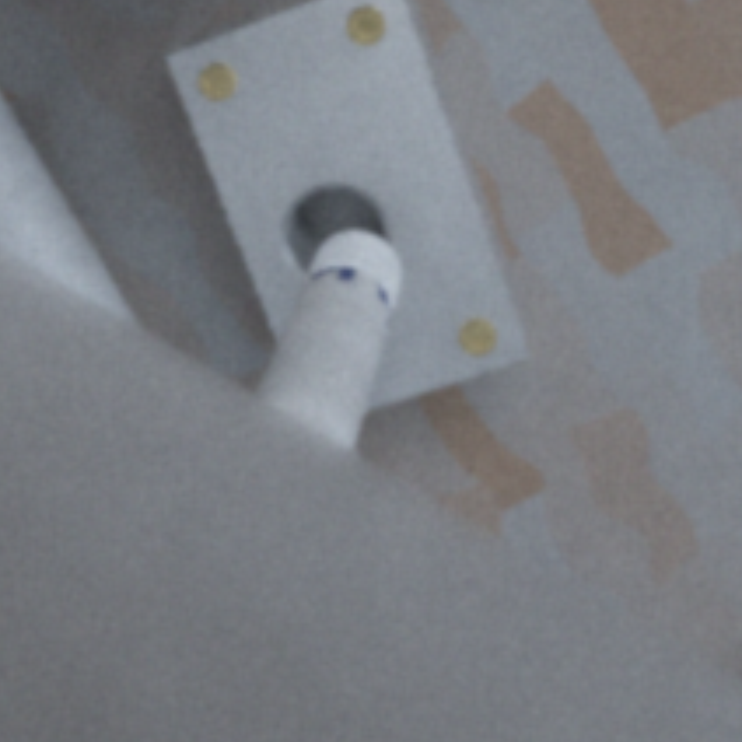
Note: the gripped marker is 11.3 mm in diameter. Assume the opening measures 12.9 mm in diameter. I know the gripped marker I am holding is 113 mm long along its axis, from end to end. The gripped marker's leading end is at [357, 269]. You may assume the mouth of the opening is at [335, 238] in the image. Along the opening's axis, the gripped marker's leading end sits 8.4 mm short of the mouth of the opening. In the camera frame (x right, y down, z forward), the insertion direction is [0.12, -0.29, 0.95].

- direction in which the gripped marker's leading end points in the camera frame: [0.20, -0.44, 0.88]

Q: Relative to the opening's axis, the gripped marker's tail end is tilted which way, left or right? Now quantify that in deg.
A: 5 degrees left

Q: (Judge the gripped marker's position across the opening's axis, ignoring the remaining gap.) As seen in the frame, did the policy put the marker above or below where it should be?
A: Below

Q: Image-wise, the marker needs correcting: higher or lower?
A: Higher
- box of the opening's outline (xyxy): [286, 190, 384, 285]
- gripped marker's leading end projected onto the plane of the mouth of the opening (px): [361, 253]
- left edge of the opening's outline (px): [286, 236]
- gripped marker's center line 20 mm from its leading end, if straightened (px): [347, 315]
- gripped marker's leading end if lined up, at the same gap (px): [330, 253]

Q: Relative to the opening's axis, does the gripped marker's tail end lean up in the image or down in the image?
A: down

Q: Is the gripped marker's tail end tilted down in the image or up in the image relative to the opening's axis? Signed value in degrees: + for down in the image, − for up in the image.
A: 9
